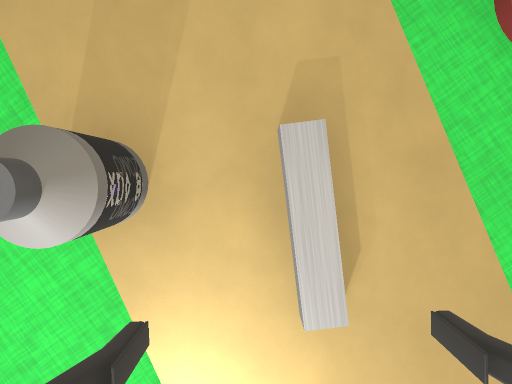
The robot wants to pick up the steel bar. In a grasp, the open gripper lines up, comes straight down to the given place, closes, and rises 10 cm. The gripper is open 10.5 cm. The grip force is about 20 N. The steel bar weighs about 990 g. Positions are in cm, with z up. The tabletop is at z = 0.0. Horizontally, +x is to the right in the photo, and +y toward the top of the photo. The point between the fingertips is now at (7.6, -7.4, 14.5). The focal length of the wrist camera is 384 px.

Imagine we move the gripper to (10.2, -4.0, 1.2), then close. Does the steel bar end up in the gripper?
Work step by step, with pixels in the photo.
Open fingertips: (238, 208) and (385, 202)
Their height above the table: 1.2 cm
Way in: clear.
The fingers overlap it by 1.8 cm from their tips.
Width at the pads: 3.1 cm
Once gripped, the pads press on it head-on.
Weight: about 990 g
Center of mass: (311, 223), 1.3 cm horizontally from the middle of where it's gripped
The pads can hold that.
Answer: Yes.
